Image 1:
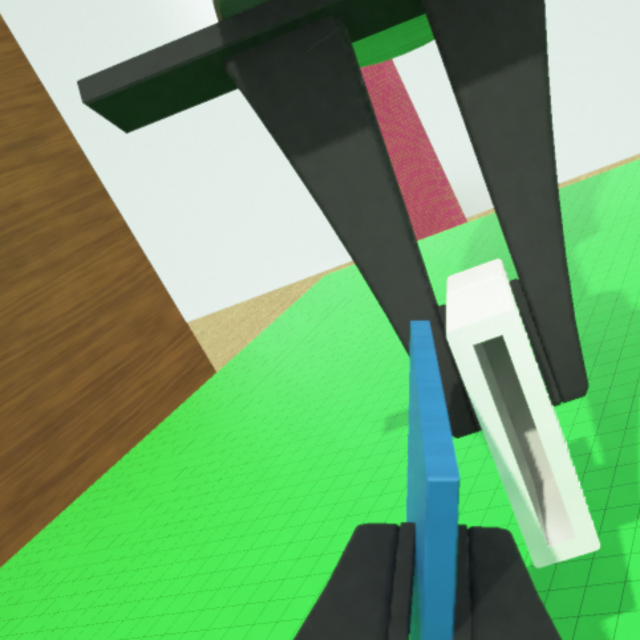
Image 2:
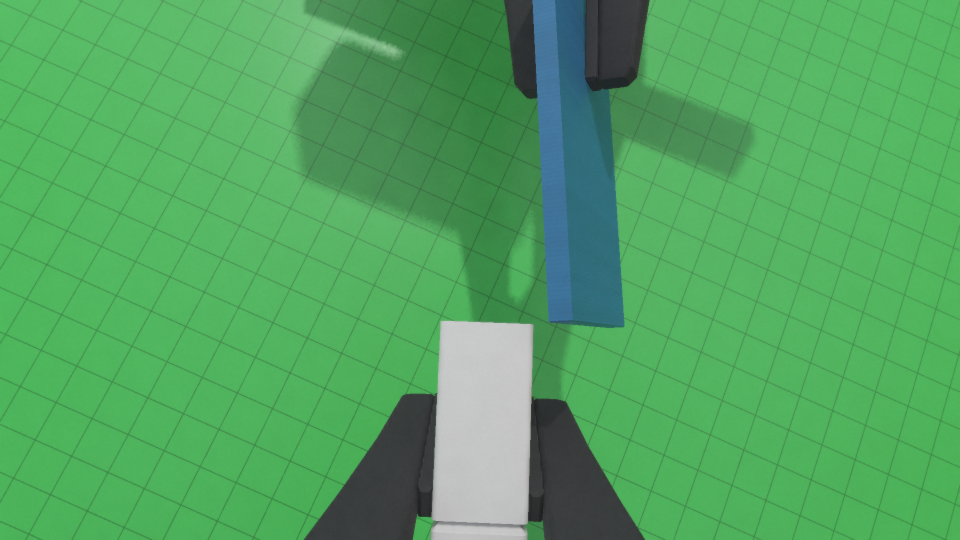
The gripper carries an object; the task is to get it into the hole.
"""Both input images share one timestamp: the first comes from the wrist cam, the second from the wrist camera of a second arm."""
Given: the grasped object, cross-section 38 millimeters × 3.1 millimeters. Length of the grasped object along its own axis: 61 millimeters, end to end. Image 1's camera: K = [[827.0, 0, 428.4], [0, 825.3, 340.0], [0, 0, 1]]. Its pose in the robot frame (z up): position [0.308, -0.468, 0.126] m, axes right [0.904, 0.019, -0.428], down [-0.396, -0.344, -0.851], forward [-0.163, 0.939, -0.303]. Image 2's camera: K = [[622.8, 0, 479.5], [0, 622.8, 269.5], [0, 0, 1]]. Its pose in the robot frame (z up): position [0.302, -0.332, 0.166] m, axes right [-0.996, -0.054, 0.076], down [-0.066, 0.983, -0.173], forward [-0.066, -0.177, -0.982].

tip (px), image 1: (417, 428)
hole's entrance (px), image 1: (526, 445)
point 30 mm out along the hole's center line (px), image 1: (546, 535)
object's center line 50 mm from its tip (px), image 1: (432, 593)
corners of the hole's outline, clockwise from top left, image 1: (472, 345), (502, 334), (576, 538), (548, 547)
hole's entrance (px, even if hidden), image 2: (486, 328)
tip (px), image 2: (593, 325)
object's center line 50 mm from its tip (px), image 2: (575, 19)
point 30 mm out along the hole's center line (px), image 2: (493, 156)
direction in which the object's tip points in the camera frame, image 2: [0.04, 0.99, -0.13]
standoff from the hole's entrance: 1 mm
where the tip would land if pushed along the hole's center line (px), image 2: (593, 330)
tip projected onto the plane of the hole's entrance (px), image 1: (417, 426)
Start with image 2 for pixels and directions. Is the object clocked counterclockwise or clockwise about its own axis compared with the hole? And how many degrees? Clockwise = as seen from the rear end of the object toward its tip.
clockwise, 22°
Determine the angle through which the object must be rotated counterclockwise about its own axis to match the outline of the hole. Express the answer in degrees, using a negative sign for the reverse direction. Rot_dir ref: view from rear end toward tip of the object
22
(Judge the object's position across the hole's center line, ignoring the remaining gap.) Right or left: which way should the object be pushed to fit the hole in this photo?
It should be pushed to the left.
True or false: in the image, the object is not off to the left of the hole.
True
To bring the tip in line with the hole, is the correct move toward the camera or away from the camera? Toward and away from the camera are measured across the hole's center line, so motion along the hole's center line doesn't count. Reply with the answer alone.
away
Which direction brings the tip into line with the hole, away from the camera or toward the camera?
away
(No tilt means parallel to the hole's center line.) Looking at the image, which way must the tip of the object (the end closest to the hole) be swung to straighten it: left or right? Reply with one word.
left
